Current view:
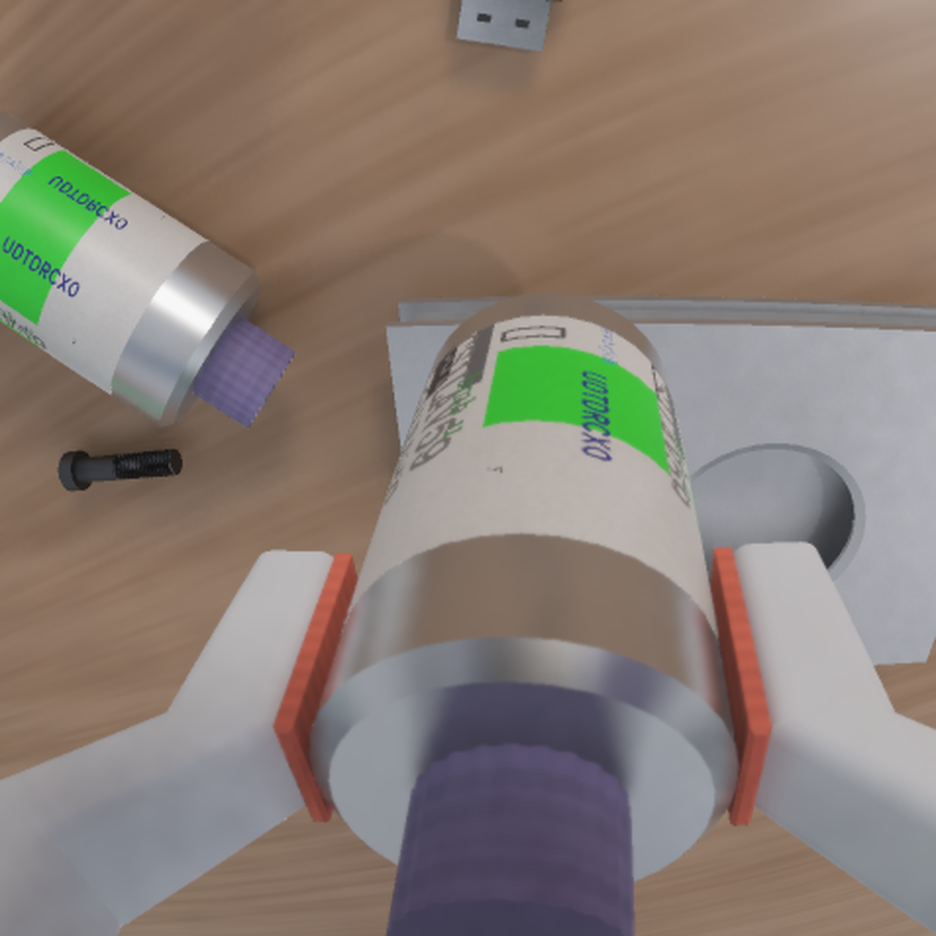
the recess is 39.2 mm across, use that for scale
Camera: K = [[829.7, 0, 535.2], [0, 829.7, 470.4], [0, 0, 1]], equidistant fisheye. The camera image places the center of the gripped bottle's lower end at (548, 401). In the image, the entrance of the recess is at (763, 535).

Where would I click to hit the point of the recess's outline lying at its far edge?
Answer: (770, 605)
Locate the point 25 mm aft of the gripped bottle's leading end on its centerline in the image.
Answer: (541, 508)
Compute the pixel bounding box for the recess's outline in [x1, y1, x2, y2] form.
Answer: [668, 453, 856, 607]
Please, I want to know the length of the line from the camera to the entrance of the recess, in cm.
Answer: 16.9 cm
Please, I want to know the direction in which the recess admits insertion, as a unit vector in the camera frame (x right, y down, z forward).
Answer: [0.05, -0.54, 0.84]
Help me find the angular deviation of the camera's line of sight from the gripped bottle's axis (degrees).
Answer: 28°
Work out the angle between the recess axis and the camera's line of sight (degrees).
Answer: 39°
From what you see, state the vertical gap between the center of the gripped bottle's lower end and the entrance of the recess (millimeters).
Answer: 32 mm
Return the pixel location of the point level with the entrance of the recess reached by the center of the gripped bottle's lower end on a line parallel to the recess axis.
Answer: (554, 314)
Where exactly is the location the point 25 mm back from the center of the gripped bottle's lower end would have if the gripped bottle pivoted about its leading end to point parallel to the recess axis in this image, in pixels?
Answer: (541, 508)
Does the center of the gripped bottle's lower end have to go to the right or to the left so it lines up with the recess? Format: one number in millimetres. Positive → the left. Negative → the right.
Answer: -31
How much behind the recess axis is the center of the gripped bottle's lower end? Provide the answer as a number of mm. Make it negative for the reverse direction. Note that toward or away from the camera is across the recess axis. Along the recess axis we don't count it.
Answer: -54
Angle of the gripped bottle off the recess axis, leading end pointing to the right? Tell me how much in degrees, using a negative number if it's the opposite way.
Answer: 0
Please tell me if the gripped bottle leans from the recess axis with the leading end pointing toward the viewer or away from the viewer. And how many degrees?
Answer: 0°
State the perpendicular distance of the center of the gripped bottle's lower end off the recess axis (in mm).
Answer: 62 mm
